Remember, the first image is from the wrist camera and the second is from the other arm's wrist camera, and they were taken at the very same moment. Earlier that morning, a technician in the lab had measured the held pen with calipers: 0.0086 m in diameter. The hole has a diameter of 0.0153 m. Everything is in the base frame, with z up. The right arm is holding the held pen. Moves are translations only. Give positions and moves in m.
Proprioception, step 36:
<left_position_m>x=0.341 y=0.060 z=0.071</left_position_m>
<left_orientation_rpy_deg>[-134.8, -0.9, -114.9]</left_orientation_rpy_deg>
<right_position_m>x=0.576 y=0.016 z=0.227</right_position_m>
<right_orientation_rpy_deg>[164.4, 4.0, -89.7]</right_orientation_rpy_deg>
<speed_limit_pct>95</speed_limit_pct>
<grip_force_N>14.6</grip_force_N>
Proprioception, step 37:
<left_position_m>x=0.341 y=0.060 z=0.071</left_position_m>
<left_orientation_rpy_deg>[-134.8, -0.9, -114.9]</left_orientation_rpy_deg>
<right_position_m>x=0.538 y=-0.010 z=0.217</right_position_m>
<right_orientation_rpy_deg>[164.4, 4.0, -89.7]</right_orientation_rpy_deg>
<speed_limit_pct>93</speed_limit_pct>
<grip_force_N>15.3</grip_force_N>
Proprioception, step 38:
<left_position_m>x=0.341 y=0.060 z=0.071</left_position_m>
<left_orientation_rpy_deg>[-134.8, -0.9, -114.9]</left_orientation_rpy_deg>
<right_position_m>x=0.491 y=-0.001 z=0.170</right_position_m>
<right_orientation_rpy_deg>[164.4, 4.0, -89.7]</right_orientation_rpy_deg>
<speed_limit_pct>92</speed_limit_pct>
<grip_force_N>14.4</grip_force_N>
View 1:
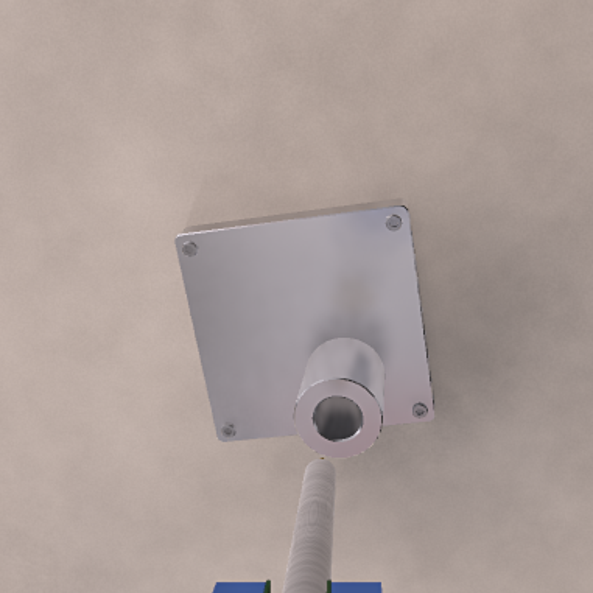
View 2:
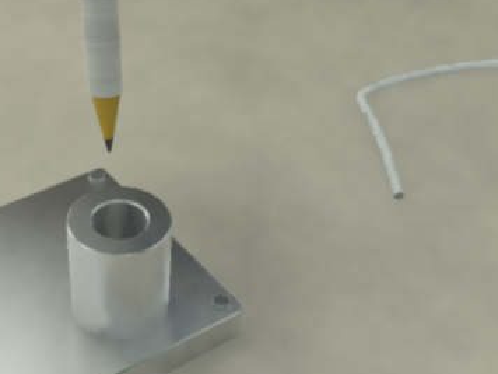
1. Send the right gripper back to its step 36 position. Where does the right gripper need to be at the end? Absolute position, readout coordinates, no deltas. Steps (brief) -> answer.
Now at x=0.491 y=-0.001 z=0.170
Move by x=0.085 y=0.017 z=0.057
x: 0.491 + 0.085 = 0.576
y: -0.001 + 0.017 = 0.016
z: 0.170 + 0.057 = 0.227
=> x=0.576 y=0.016 z=0.227
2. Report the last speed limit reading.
92%
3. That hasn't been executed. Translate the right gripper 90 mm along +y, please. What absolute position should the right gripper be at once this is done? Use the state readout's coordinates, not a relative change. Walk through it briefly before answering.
Now at x=0.491 y=-0.001 z=0.170
Move by x=0.000 y=0.090 z=0.000
x: 0.491 + 0.000 = 0.491
y: -0.001 + 0.090 = 0.089
z: 0.170 + 0.000 = 0.170
=> x=0.491 y=0.089 z=0.170
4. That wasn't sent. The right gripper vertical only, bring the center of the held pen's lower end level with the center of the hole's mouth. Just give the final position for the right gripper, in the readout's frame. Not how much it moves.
x=0.491 y=-0.001 z=0.147
